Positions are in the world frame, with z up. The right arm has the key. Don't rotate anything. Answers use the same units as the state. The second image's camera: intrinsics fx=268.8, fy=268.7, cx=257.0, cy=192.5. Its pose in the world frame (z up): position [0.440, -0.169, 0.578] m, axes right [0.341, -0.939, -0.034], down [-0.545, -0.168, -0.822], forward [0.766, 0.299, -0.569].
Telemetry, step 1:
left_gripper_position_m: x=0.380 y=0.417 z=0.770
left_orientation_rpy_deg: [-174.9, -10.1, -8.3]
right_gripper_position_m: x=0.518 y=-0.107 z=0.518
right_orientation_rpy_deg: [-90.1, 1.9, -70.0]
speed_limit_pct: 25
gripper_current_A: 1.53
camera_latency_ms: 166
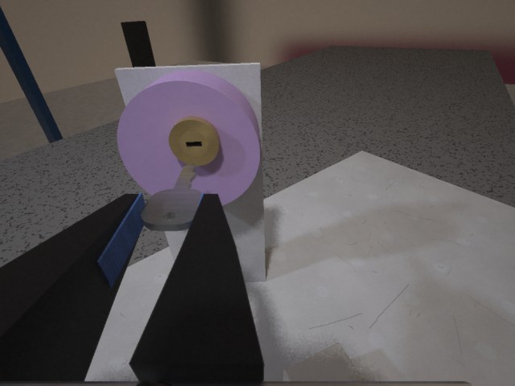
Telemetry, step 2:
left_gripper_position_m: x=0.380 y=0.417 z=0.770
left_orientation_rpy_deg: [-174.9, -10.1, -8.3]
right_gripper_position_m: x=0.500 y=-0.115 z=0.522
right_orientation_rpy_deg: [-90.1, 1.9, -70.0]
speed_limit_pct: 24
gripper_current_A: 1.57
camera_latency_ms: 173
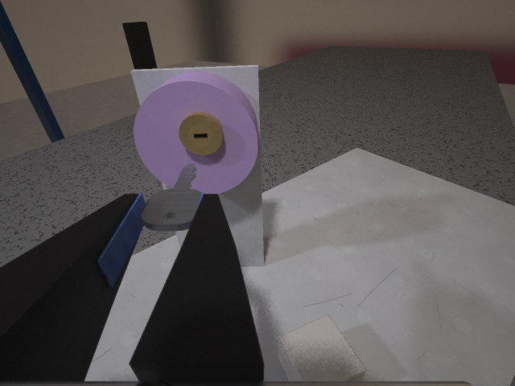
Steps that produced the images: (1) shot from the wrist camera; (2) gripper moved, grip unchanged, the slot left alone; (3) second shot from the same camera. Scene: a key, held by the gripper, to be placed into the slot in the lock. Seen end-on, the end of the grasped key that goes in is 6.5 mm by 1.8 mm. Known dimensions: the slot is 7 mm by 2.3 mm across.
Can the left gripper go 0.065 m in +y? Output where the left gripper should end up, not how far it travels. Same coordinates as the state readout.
x=0.380 y=0.482 z=0.770
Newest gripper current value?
1.57 A
